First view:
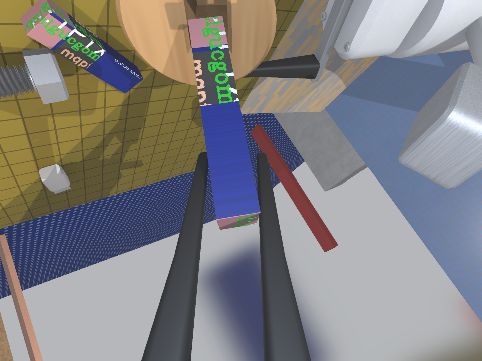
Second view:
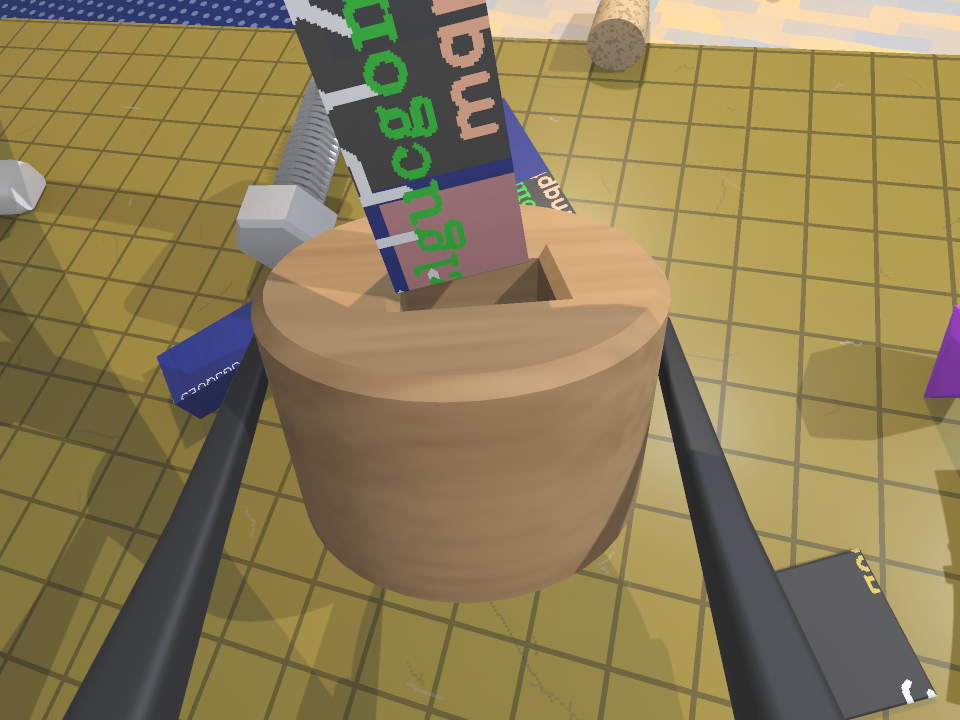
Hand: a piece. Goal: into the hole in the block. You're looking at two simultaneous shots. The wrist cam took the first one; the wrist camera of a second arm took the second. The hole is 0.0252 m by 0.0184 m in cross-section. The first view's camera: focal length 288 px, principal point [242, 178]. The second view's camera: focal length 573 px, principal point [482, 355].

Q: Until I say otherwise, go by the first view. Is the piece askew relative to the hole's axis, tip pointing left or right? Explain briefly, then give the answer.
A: Tip at [207, 37]
50 mm back along its center line: [223, 135]
If it were straight, that would be at [198, 123]
The difference has a component of 27.1 px right
At about 2.64 px/mm, that's 27.1 / 2.64 = 10.3 mm
Its rear end leans asin(10.3 / 50) = 12° that way, so its tip points left
Answer: Left

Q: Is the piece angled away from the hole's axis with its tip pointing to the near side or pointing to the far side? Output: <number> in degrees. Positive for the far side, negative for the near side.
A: -8

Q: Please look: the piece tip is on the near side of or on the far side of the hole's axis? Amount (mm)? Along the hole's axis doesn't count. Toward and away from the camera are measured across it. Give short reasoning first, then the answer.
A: The first view: tip at [207, 37], hole at [207, 26]
The second view: tip at [457, 253], hole at [474, 274]
Let g be the gap along the axis, d the offset away from the first view's camera, and s the offset to the right in the first view
s ≈ 0.6 mm
In the first view it looks 4.4 mm out along the axis: 0.55 g + 0.83 d = 4.4
In the second view it looks 3.6 mm out along the axis: 0.9 g + 0.05 d - 0.43 s = 3.6
Solving: g = 4.1 mm, d = 2.6 mm
Answer: Far side, 2.6 mm

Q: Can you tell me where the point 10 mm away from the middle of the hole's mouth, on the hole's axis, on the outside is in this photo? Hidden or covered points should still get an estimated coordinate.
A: [205, 40]

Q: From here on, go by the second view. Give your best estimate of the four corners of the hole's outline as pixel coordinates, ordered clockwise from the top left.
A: [400, 257], [538, 248], [559, 294], [398, 306]

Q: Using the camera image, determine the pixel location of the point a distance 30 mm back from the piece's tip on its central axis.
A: [406, 61]

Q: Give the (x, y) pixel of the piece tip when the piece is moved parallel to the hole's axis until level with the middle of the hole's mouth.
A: [459, 276]

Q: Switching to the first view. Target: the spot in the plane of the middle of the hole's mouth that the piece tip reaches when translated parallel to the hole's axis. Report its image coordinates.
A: [208, 31]

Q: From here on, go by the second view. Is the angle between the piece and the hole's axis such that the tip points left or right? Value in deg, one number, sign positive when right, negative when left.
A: 10

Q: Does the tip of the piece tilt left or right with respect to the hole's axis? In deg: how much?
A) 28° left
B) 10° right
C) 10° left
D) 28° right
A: B
